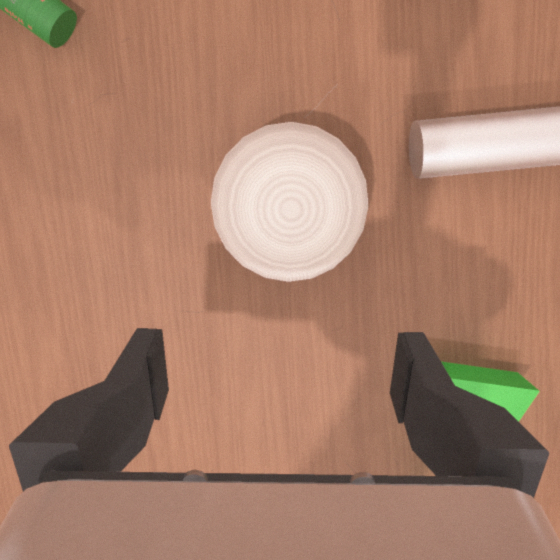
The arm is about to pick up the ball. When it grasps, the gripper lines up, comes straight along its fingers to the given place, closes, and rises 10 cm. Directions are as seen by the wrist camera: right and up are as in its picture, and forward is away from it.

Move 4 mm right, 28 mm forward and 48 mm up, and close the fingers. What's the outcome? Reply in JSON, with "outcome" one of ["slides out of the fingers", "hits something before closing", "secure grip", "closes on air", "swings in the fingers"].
{"outcome": "secure grip"}

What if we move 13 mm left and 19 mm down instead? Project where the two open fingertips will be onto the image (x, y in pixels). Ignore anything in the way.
(123, 422) and (351, 425)

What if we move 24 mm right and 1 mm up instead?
(245, 356) and (472, 359)
